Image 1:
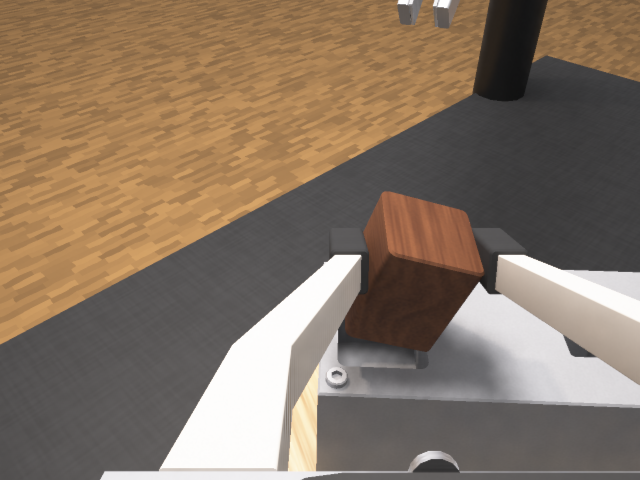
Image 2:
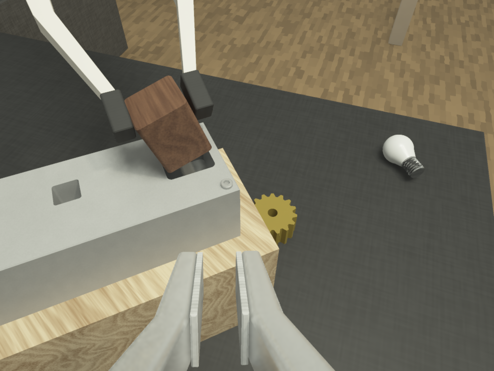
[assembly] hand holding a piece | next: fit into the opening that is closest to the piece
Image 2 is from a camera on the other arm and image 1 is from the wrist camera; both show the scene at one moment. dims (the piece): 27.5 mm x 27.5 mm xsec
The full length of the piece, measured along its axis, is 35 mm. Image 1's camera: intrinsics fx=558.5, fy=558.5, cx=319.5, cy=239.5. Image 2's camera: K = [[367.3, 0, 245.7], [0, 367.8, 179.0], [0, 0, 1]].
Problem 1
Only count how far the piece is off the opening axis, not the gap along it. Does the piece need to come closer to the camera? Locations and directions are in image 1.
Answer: Yes.
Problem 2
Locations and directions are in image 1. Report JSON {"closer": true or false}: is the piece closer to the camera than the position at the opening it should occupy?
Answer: {"closer": false}
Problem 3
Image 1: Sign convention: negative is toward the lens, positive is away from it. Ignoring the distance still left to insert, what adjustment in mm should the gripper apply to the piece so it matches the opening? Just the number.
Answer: -1.3
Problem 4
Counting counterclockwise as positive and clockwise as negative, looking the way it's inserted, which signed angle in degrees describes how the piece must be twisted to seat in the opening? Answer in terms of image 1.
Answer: -2°
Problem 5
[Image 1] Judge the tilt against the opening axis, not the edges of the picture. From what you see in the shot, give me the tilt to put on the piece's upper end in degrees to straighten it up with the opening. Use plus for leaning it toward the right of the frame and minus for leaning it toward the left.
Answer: -17°
